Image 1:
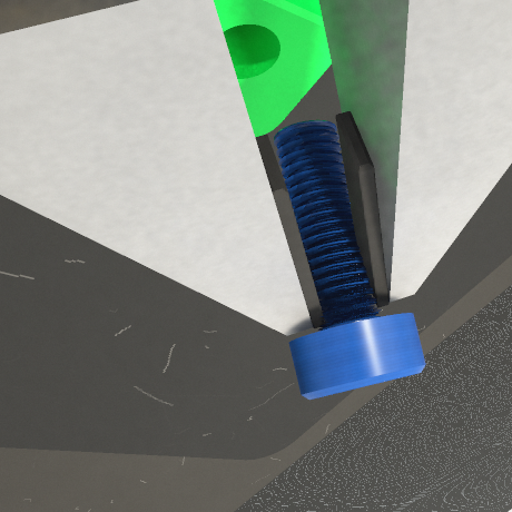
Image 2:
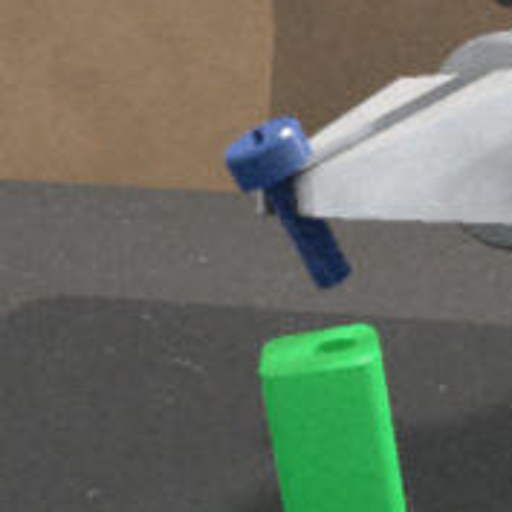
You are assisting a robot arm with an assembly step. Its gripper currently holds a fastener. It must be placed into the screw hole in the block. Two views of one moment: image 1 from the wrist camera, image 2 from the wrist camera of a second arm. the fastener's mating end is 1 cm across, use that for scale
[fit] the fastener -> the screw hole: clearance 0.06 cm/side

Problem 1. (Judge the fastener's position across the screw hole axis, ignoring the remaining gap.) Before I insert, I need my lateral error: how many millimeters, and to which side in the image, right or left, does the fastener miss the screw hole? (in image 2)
2.7 mm, right

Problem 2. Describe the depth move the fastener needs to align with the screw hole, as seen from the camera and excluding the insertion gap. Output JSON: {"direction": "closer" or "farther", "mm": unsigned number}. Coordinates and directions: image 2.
{"direction": "farther", "mm": 3.6}

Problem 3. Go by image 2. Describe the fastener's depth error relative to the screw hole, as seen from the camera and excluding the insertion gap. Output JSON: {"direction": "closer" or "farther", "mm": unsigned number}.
{"direction": "closer", "mm": 3.6}

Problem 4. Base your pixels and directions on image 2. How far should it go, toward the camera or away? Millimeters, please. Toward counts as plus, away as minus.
-3.6 mm

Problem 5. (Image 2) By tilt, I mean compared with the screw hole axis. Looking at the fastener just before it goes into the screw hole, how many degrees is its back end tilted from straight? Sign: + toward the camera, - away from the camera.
+9.0°

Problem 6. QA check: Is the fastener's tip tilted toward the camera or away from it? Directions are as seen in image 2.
The tip is tilted 9.0° away from the camera.

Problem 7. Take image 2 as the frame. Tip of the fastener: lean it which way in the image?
Left

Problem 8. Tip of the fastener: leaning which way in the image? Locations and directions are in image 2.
Right

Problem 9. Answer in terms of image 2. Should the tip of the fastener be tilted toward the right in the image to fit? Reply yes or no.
no
